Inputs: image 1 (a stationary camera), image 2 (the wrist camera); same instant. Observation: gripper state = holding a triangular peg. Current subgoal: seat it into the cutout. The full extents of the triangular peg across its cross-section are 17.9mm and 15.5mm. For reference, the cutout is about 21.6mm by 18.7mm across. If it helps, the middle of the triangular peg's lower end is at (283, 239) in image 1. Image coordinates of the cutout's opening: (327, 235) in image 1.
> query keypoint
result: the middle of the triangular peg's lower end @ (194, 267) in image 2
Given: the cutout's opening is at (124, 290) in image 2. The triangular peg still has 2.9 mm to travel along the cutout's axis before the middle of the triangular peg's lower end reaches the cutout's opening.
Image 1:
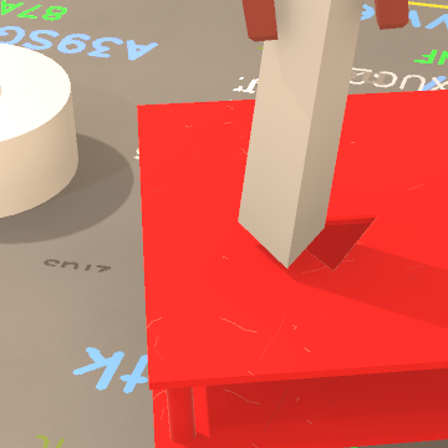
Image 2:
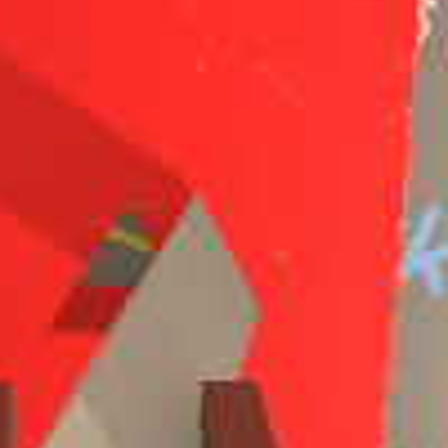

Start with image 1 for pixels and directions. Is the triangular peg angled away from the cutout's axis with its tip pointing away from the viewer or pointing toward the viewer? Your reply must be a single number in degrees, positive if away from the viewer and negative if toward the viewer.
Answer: +1
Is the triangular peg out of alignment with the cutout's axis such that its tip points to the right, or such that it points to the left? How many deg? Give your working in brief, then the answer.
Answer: Tip at (283, 239)
50 mm back along its center line: (317, 26)
If it were straight, that would be at (274, 21)
The difference has a component of 42.7 px to the right
At about 5.26 px/mm, that's 42.7 / 5.26 = 8.1 mm
Its rear end leans asin(8.1 / 50) = 9° that way, so its tip points to the left
Answer: left, 9°
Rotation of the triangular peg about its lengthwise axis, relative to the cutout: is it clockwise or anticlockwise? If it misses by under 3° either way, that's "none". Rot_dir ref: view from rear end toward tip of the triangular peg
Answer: none
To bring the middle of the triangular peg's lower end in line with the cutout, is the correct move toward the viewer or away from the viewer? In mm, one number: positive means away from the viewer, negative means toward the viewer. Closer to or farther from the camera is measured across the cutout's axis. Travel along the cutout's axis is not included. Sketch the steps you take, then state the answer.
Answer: Image 1: tip at (283, 239), cutout at (327, 235)
Image 2: tip at (194, 267), cutout at (124, 290)
Let g be the gap along the axis, d the offset away from image 1's camera, and s the offset to the right in image 1
s ≈ -9.2 mm
In image 1 it looks -0.6 mm out along the axis: 0.83 g + 0.55 d + 0.01 s = -0.6
In image 2 it looks -4.0 mm out along the axis: 0.34 g + 0.94 d = -4.0
Solving: g = 2.9 mm, d = -5.3 mm
Answer: +5.3
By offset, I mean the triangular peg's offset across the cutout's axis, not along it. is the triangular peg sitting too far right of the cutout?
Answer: no
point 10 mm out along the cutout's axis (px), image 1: (326, 194)
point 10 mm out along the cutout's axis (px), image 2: (122, 316)
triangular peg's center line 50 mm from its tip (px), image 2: (125, 406)
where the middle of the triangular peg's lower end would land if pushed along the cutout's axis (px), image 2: (194, 260)
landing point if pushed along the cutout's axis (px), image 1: (283, 250)
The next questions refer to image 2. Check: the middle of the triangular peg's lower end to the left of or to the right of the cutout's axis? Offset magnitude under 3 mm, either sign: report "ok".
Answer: right
